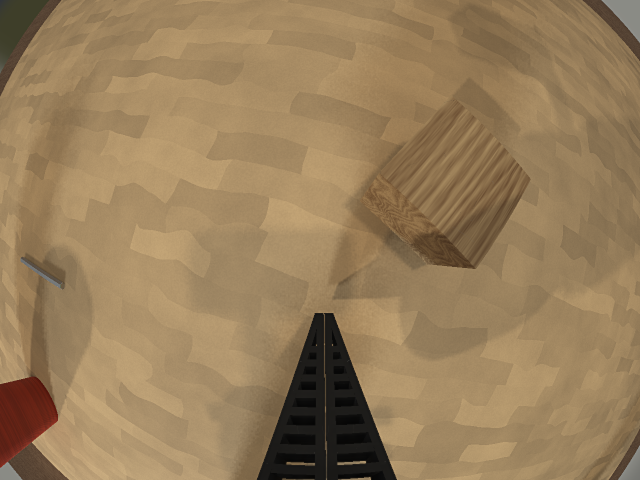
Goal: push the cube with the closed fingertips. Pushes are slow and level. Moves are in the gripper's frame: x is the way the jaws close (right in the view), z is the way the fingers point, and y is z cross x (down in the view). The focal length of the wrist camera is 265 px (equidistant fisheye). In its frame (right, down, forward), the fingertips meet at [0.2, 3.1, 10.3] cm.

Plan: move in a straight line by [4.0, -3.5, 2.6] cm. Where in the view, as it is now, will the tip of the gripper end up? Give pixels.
[418, 207]

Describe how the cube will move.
It slides along with almost no turn.

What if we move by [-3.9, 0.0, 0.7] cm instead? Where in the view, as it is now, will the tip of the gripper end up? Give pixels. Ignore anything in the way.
[233, 303]

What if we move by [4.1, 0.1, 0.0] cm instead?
[421, 312]

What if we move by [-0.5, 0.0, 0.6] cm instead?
[312, 305]

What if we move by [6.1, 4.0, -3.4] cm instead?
[452, 411]

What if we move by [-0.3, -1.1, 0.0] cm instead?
[316, 298]
